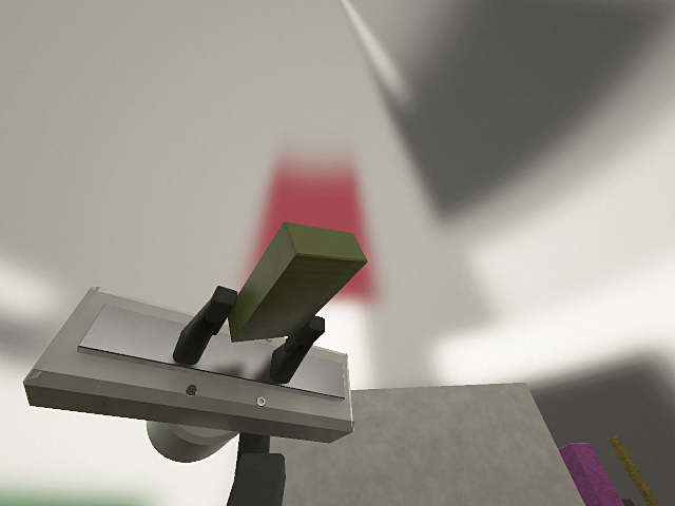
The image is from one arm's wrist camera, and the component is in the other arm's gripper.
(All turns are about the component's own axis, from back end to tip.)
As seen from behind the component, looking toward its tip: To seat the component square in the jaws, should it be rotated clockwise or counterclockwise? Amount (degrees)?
counterclockwise, 21°

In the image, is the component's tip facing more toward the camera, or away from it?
toward

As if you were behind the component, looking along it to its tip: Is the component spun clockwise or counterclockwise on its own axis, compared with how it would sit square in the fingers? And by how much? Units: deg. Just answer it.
clockwise, 21°

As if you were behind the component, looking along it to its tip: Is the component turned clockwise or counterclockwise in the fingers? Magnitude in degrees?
clockwise, 21°
